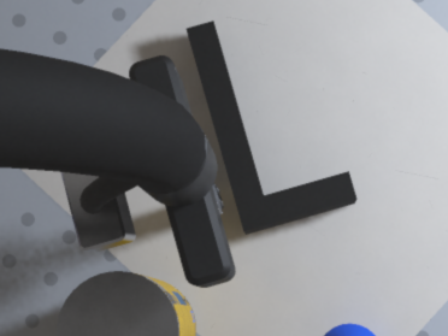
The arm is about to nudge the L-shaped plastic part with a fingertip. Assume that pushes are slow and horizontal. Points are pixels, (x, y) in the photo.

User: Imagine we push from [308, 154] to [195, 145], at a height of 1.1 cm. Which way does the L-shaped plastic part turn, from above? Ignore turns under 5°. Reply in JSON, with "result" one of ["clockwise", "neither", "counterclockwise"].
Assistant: {"result": "neither"}
